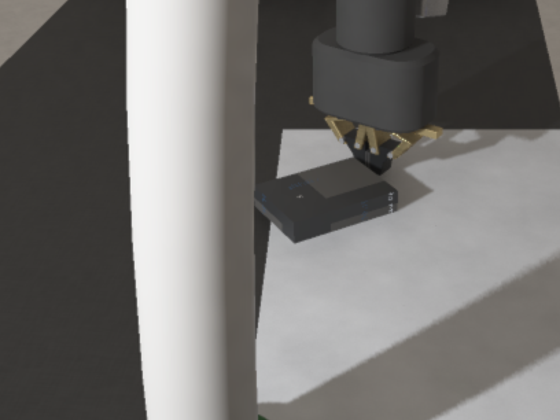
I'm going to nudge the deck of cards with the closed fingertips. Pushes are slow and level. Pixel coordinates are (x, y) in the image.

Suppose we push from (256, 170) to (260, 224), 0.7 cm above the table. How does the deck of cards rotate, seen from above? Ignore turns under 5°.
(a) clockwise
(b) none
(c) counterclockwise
c
